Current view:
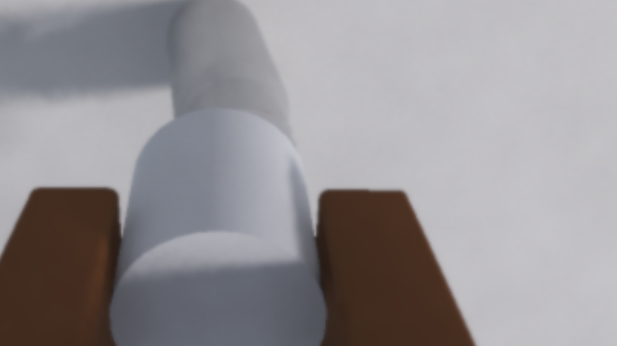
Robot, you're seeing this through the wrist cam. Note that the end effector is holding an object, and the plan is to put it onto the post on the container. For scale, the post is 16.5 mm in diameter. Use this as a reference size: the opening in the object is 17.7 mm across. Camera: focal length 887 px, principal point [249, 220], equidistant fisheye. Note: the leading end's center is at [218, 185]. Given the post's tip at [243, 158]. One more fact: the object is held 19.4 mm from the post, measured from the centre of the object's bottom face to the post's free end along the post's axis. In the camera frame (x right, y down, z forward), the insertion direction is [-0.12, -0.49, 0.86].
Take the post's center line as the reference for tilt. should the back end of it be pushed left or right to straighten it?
right
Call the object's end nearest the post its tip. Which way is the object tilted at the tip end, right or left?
Right
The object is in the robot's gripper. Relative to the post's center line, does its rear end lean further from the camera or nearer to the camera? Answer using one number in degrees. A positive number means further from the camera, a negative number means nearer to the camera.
1
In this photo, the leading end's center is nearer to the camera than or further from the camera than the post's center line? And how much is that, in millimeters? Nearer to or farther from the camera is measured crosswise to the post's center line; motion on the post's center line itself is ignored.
nearer, 6.6 mm
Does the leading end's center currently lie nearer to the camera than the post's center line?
yes
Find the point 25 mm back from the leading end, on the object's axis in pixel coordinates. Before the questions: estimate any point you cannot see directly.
[218, 305]
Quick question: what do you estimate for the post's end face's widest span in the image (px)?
110 px
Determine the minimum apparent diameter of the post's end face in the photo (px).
98 px
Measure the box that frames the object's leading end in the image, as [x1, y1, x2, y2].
[133, 108, 304, 256]
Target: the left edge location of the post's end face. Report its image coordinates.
[190, 170]
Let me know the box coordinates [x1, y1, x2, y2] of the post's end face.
[188, 107, 297, 206]
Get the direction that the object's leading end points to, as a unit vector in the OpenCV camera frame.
[-0.03, -0.53, 0.85]
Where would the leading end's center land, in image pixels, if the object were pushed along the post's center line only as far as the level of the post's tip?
[207, 124]
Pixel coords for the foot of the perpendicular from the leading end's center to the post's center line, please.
[260, 222]
